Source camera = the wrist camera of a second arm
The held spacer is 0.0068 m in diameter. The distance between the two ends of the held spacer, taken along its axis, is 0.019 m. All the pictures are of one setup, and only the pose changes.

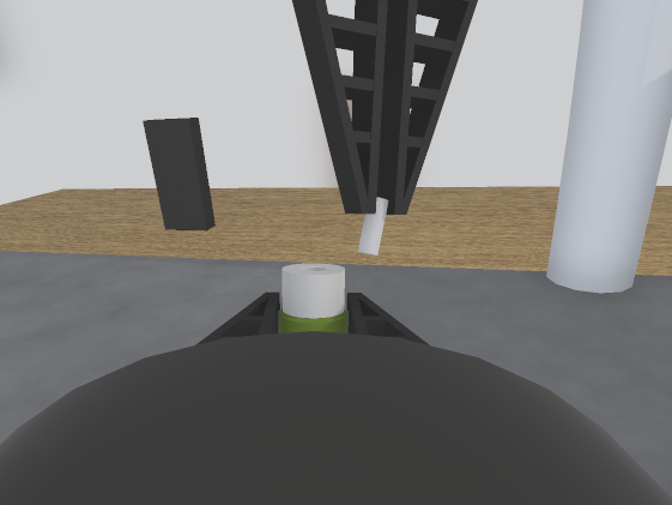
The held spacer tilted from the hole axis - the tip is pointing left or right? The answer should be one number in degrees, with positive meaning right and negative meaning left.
-10
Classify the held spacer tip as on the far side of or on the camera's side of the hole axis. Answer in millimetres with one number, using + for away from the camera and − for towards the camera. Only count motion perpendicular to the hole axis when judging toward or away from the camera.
10
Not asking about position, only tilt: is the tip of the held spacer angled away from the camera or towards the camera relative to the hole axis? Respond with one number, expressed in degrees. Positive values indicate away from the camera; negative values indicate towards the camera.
-12
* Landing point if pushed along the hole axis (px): (367, 263)

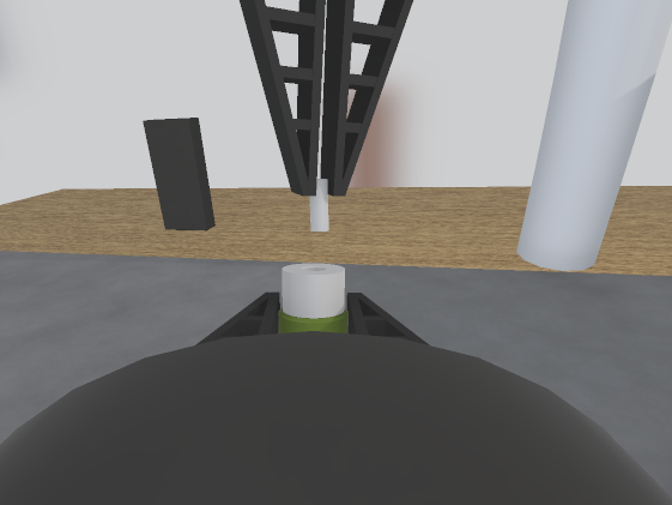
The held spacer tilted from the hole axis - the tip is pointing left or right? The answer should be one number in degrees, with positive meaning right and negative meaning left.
2
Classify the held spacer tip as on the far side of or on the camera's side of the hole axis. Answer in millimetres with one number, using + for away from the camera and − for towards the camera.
26
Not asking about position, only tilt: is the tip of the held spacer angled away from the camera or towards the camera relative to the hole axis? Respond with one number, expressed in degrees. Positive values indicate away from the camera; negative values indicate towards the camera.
-5
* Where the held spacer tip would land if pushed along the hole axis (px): (319, 256)
